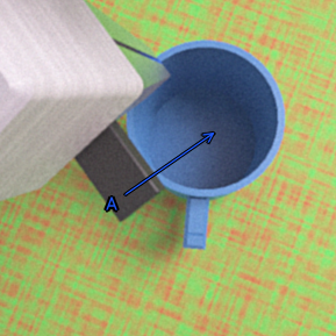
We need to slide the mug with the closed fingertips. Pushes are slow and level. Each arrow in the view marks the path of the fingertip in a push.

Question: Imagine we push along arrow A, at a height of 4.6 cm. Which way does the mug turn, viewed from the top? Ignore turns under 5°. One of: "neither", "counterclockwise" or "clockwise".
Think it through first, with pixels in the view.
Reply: The push goes from (125, 194) to (213, 133).
In the view, it goes mostly right.
The center of mass is at (202, 143).
The push's line passes through the center of mass.
Pushing right, through the center of mass, slides it with almost no turn.
Answer: neither
